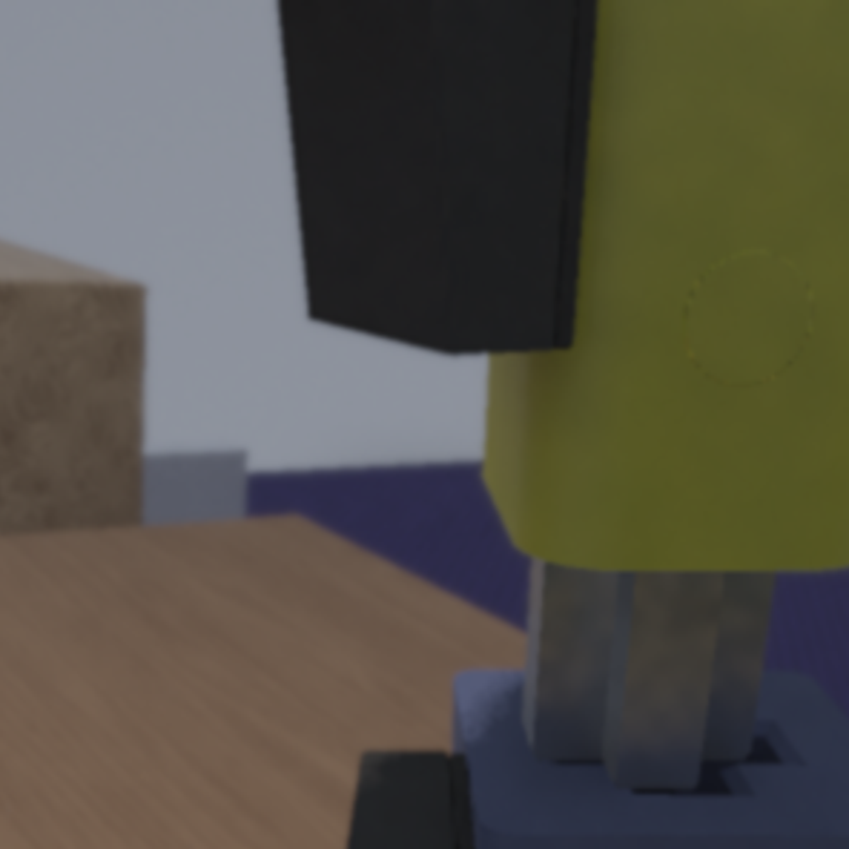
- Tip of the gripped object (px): [632, 745]
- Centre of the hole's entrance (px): [666, 741]
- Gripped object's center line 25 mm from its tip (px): [663, 432]
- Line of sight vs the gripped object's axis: 67°
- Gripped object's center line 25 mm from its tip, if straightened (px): [663, 432]
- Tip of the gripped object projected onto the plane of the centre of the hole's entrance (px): [632, 747]
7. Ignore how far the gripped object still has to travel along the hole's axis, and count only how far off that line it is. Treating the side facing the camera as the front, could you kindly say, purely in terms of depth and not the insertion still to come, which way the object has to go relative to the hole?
Toward the back
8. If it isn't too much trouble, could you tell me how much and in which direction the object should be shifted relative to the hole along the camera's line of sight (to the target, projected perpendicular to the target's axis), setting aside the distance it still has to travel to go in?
1.9 mm away from the camera
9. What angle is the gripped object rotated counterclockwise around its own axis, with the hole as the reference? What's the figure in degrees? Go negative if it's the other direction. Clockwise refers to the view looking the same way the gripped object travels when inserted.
1
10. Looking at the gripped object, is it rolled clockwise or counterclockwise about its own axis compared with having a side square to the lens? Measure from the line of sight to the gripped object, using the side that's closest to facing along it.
Counterclockwise
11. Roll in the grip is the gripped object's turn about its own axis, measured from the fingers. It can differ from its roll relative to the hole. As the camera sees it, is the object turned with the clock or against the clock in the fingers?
with
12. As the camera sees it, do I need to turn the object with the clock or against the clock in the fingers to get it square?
against
